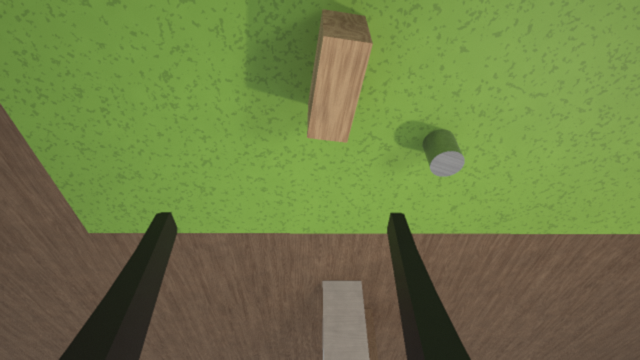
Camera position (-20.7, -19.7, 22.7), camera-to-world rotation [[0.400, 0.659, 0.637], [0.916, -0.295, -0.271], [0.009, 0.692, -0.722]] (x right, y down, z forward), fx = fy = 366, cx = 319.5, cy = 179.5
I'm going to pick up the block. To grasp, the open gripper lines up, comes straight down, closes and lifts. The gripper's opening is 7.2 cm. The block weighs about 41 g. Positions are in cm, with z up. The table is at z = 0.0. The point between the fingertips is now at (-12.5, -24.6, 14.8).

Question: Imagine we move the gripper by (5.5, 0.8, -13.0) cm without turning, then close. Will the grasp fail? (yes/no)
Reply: no

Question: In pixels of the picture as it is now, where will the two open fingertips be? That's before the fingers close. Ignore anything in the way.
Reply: (289, 117) and (394, 117)

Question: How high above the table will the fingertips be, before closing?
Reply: 1.7 cm

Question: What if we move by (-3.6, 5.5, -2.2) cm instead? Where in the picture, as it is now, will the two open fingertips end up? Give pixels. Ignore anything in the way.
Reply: (275, 29) and (533, 31)

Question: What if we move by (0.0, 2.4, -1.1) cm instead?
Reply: (239, 176) and (450, 177)

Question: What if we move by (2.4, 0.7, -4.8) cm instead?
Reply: (249, 167) and (402, 167)

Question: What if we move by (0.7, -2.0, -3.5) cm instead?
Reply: (170, 179) and (336, 179)

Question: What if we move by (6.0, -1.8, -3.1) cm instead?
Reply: (238, 251) and (378, 251)

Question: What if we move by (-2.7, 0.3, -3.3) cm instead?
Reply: (155, 100) and (360, 101)

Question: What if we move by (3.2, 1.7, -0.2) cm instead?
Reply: (265, 252) and (453, 252)

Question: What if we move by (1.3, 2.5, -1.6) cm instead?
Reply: (264, 191) and (457, 191)
